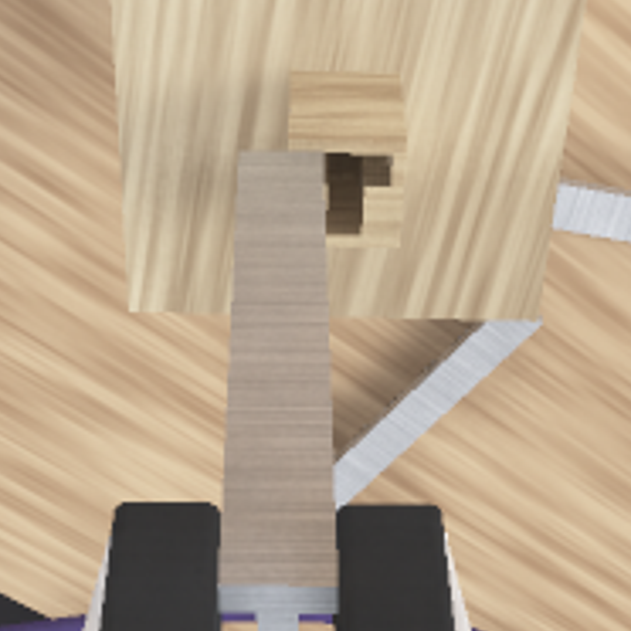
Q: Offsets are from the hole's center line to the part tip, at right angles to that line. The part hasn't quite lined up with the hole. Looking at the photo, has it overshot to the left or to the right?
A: It has overshot to the left.
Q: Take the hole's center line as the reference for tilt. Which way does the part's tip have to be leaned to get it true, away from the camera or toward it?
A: Away
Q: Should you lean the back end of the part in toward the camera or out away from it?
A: toward
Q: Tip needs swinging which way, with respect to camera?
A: Away from the camera.
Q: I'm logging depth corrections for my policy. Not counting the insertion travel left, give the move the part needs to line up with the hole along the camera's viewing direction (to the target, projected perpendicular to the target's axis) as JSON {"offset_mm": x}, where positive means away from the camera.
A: {"offset_mm": 1}
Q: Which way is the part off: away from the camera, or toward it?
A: toward
